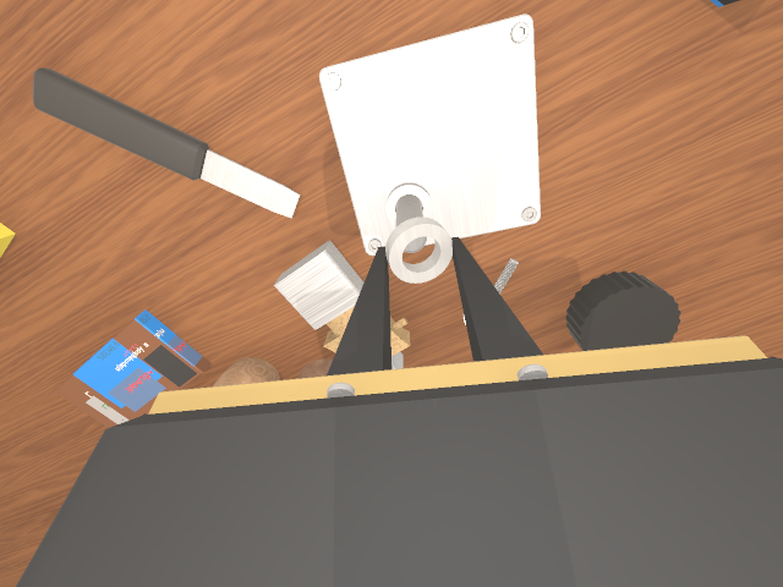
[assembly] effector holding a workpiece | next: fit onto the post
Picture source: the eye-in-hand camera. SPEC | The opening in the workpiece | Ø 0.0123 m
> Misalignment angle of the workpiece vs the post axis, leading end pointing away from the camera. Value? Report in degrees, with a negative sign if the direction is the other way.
-10
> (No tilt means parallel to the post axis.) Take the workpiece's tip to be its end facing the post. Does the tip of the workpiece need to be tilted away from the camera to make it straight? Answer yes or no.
yes
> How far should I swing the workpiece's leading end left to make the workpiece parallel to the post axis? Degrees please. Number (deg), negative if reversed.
-14
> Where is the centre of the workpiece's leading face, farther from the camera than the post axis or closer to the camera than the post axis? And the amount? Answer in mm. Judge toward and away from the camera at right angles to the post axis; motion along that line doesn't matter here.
closer, 0.1 mm
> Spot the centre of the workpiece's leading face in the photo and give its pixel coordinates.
[416, 247]
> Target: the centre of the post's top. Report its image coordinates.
[411, 239]
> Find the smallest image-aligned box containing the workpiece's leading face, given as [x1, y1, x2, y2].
[385, 216, 446, 274]
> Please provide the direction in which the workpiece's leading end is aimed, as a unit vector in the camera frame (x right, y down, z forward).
[-0.24, -0.56, 0.80]
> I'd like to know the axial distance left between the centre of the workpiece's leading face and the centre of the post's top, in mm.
8.4 mm
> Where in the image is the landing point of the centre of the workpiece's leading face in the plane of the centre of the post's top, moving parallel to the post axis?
[415, 238]
